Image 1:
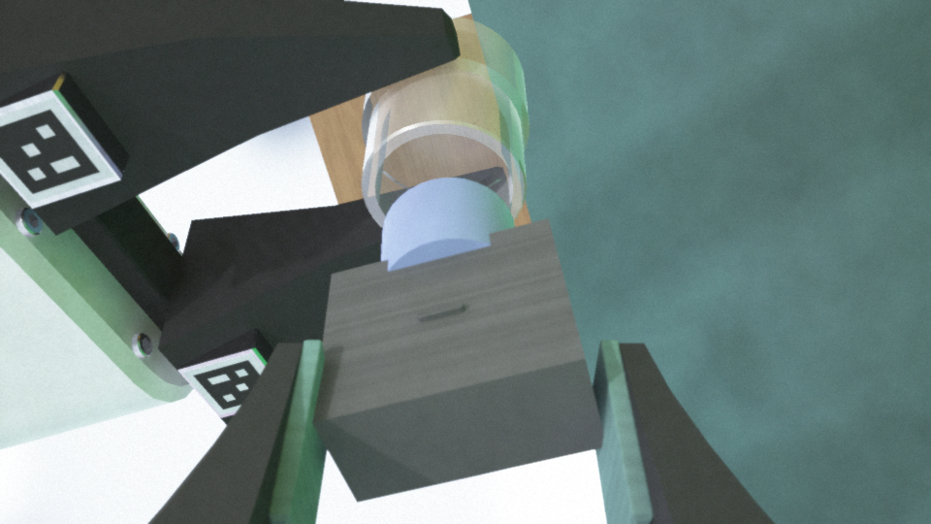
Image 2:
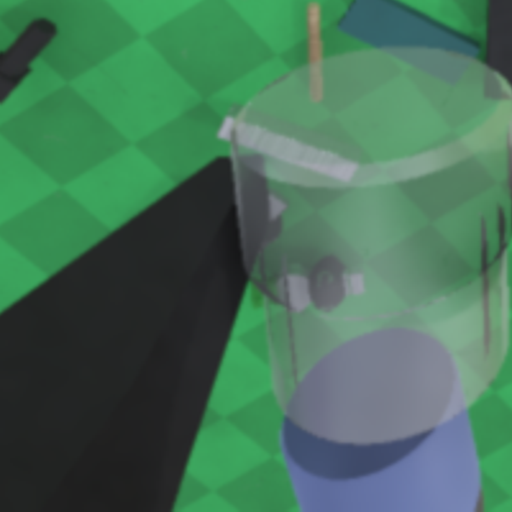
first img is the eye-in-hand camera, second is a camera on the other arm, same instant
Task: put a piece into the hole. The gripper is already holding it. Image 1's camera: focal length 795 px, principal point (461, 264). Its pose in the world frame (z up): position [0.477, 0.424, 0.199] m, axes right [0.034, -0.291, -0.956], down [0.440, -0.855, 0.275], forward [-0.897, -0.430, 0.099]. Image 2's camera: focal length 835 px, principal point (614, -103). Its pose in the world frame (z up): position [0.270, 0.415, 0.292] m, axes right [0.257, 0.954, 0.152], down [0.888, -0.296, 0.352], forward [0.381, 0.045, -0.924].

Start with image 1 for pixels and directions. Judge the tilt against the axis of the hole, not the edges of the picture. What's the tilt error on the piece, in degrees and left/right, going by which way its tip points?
3° left

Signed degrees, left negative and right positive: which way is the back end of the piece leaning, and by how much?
+3°

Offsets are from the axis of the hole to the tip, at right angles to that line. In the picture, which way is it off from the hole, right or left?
right

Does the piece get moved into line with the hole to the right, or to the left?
left

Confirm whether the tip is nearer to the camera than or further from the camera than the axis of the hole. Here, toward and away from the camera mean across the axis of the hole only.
further

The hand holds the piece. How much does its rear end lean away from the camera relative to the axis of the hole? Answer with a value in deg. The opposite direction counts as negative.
-8

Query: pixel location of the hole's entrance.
(444, 191)

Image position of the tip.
(448, 232)

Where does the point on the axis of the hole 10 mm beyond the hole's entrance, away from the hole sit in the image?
(443, 230)

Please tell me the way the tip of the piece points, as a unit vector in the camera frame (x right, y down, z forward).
[-0.05, -0.59, 0.81]

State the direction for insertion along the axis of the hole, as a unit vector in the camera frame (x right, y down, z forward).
[0.00, -0.69, 0.72]

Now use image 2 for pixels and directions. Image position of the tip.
(370, 396)

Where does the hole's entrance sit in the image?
(394, 347)

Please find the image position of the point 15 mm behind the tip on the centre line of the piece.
(392, 481)

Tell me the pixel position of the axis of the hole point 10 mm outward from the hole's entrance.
(398, 414)

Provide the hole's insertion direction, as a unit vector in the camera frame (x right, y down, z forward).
[0.01, -0.97, -0.24]

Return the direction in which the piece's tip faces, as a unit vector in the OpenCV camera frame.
[-0.10, -0.94, -0.34]

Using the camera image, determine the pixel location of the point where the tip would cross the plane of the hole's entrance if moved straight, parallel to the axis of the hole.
(366, 350)

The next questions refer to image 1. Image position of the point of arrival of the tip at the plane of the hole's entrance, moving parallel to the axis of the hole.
(449, 205)
